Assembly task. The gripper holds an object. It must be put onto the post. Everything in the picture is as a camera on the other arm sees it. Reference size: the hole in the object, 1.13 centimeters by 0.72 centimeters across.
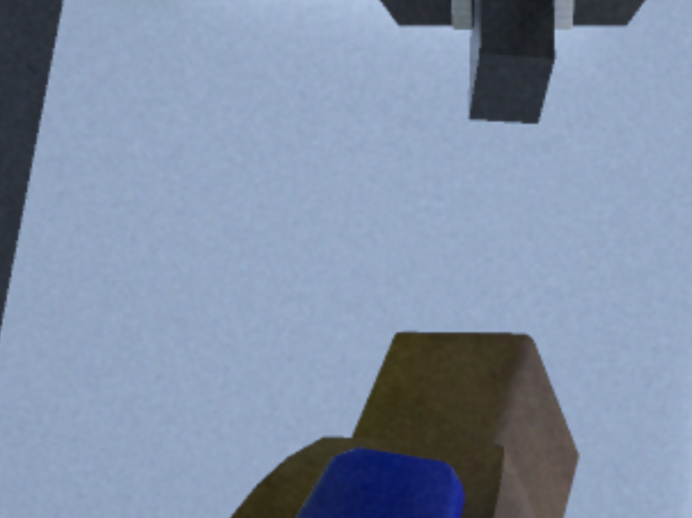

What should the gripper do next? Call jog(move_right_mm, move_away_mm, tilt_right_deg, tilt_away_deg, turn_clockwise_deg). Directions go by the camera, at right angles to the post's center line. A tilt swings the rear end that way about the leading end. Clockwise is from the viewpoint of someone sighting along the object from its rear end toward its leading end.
jog(1.7, 1.2, 15, 16, 25)

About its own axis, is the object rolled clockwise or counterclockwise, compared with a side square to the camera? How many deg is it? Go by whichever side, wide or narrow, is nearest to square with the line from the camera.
28° counterclockwise
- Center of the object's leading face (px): (489,395)
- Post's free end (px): (510,90)
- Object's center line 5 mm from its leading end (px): (472,446)
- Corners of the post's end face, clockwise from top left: (479,53), (555,58), (538,124), (468,119)
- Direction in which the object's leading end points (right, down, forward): [0.26, -0.65, 0.71]
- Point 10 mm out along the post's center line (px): (510,180)
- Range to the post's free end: 11.0 cm
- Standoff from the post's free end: 30.7 mm
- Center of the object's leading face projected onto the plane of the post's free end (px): (492,83)
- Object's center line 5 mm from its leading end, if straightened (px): (489,456)
